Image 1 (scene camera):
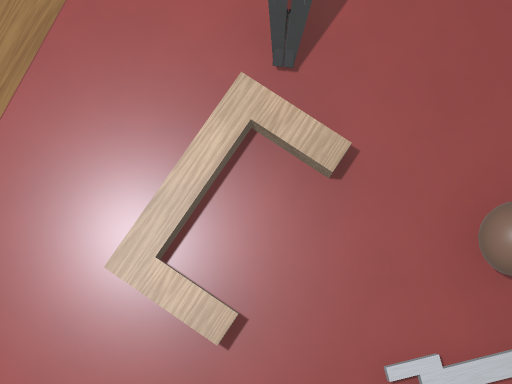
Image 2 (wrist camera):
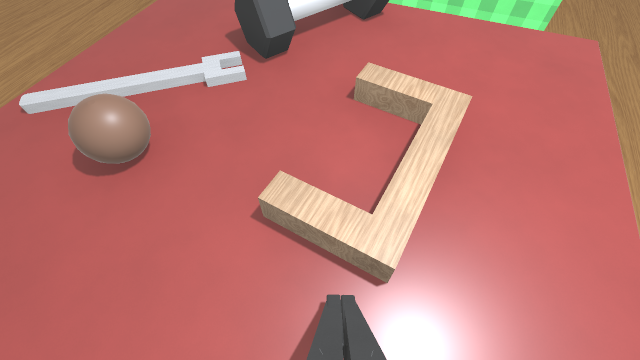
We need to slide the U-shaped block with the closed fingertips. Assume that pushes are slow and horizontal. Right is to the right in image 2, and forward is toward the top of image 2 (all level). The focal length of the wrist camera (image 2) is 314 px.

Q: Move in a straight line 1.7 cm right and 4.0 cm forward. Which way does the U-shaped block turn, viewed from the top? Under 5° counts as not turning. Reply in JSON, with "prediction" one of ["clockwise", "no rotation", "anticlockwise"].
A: {"prediction": "no rotation"}

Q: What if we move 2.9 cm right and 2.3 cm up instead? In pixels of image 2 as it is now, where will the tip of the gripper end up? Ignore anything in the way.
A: [401, 290]

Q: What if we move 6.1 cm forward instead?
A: [337, 208]

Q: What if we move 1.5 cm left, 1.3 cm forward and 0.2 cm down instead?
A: [313, 280]
